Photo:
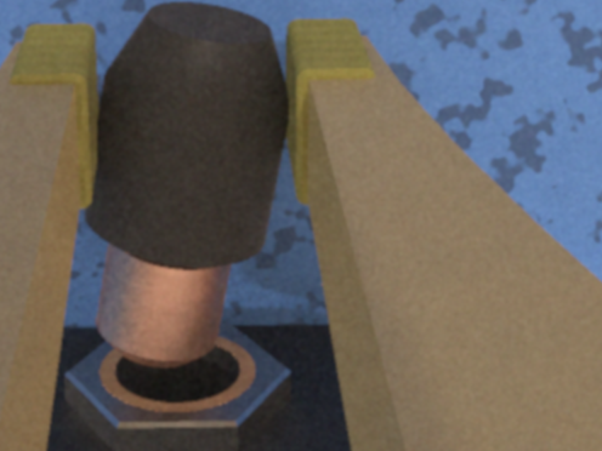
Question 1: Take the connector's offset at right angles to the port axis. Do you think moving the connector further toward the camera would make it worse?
Yes
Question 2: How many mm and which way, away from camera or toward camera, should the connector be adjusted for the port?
1.8 mm away from the camera.
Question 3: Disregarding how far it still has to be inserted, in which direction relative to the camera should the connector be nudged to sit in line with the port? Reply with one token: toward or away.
away
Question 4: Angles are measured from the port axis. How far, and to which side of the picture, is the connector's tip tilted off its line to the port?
10° to the left
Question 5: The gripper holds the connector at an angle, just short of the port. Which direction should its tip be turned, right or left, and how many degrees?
Right, 10 degrees
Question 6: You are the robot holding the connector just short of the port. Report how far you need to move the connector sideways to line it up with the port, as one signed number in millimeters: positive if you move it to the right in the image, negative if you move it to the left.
+2.4 mm
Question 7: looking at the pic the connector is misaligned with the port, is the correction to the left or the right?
to the right
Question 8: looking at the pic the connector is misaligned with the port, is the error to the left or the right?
to the left
